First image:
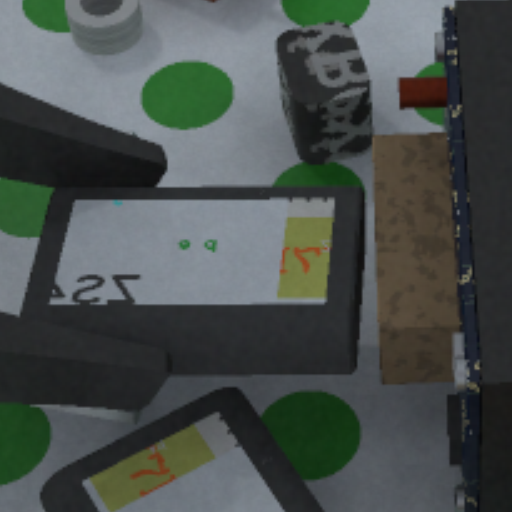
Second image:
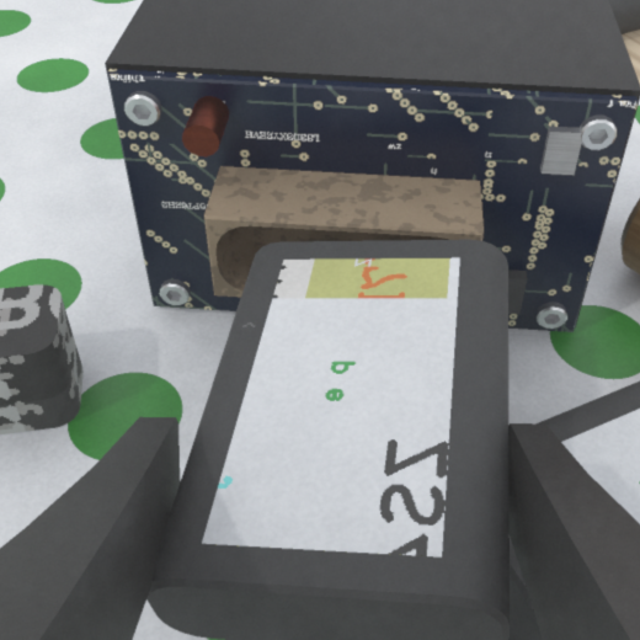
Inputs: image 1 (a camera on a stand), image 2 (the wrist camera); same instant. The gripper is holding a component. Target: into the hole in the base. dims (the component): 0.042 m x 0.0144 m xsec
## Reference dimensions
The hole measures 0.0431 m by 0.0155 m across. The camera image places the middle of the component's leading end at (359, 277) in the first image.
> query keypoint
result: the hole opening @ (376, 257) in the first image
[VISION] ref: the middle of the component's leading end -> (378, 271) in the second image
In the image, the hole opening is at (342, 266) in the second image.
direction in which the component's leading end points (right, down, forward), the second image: [0.13, -0.68, 0.72]

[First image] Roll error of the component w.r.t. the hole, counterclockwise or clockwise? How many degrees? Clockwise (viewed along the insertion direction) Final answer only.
8.5 degrees counterclockwise

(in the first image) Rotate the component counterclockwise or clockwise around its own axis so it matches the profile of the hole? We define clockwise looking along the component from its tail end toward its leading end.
clockwise

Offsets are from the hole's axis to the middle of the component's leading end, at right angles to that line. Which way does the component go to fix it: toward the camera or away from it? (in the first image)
Away from the camera, 5.6 mm.

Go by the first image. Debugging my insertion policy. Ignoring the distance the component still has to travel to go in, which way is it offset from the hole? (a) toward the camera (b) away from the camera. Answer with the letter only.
a
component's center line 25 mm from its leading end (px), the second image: (359, 389)
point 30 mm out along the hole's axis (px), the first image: (216, 264)
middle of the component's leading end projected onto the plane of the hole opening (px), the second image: (379, 258)
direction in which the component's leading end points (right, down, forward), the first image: [1.00, 0.00, 0.01]

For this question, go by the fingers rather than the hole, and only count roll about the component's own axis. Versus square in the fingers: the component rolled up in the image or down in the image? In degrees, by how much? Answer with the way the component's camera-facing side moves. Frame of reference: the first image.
8.7 degrees up
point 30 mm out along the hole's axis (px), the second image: (325, 405)
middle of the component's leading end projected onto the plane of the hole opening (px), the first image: (376, 276)

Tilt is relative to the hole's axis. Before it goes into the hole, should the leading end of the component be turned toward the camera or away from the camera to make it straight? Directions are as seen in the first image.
away

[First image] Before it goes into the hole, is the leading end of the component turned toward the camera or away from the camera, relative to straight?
toward

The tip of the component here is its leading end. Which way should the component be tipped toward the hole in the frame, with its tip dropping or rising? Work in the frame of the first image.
rising

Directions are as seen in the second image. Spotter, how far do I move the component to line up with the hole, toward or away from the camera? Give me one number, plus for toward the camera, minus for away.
-2.6 mm
